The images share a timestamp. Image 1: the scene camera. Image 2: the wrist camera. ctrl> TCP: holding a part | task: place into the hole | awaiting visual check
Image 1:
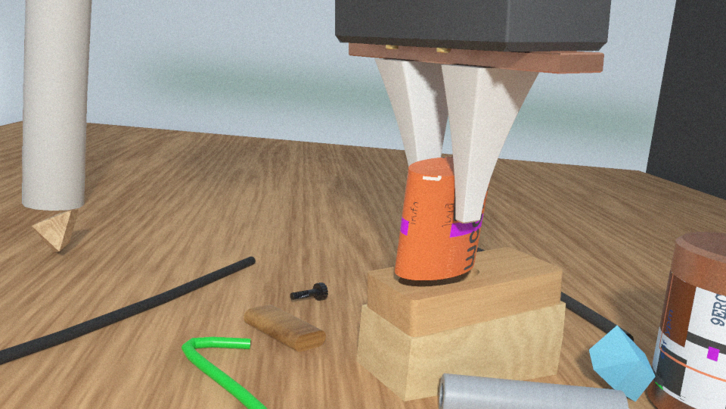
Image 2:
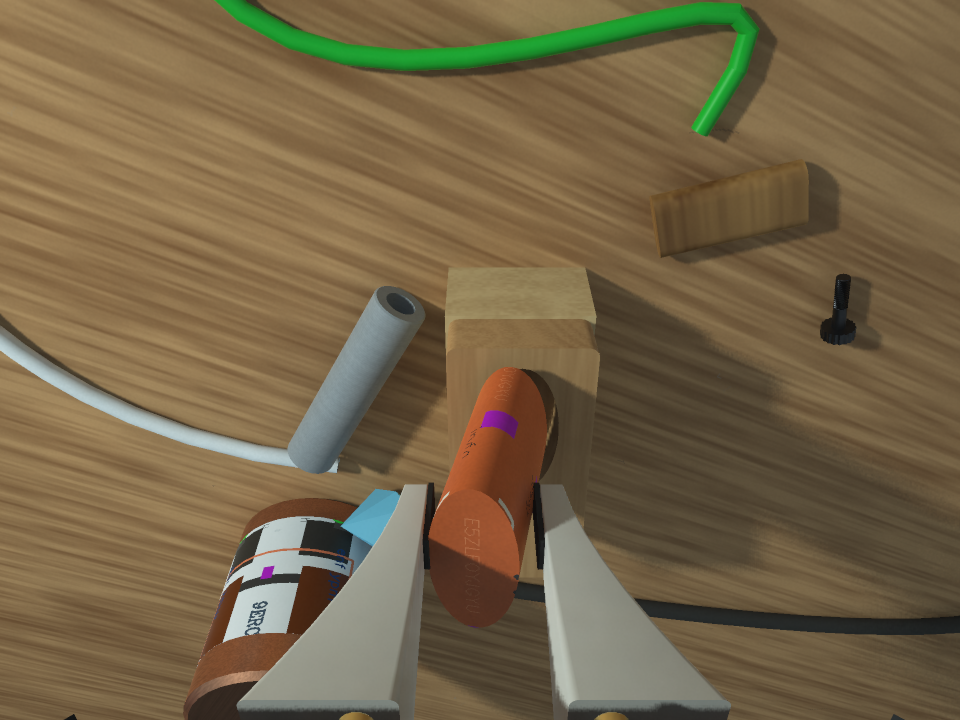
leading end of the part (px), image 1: (435, 267)
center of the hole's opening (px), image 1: (439, 275)
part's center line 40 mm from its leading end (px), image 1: (449, 177)
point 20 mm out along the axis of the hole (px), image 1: (441, 230)
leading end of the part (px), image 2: (509, 431)
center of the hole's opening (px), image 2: (520, 432)
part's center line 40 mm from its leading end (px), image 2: (477, 545)
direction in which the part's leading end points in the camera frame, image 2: [0.19, -0.50, 0.84]
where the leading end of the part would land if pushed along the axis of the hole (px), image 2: (509, 418)
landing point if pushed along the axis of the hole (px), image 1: (434, 279)

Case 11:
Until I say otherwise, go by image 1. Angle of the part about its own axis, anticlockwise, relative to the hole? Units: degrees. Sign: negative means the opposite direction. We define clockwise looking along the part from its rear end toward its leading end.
0

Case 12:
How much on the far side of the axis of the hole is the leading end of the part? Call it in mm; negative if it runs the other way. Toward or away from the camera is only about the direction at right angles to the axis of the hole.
-5

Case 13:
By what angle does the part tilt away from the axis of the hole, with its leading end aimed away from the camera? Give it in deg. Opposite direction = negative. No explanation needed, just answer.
9

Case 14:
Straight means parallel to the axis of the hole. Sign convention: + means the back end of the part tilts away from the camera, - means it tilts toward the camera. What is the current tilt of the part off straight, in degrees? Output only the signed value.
-9

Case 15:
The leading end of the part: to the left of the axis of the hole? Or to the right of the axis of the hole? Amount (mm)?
left, 2 mm

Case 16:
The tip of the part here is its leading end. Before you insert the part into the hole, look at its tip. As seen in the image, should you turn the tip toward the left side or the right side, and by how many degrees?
The right side, 6 degrees

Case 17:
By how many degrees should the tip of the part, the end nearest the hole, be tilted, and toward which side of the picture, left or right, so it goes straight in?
6° to the right
